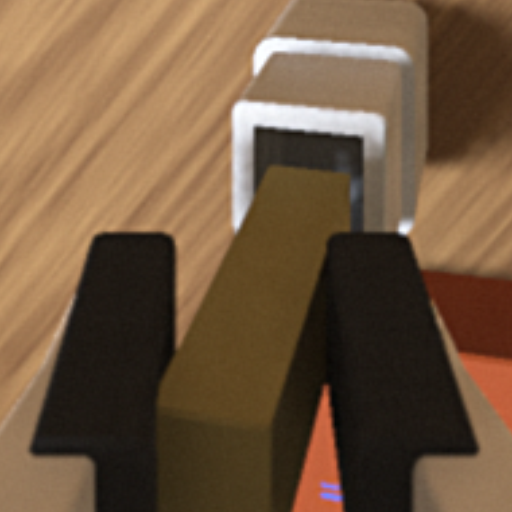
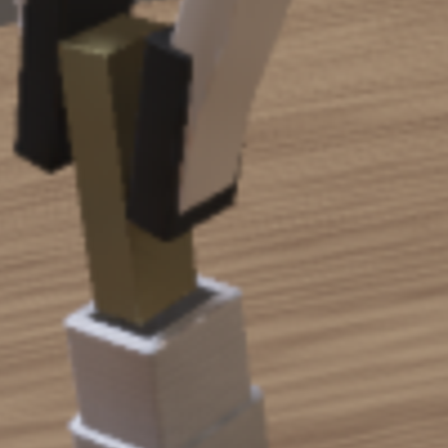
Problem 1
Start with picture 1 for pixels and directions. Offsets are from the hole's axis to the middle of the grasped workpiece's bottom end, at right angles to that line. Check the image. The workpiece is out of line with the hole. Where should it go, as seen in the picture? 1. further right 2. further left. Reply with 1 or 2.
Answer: 2
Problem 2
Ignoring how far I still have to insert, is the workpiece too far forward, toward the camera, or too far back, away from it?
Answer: It's too far back.
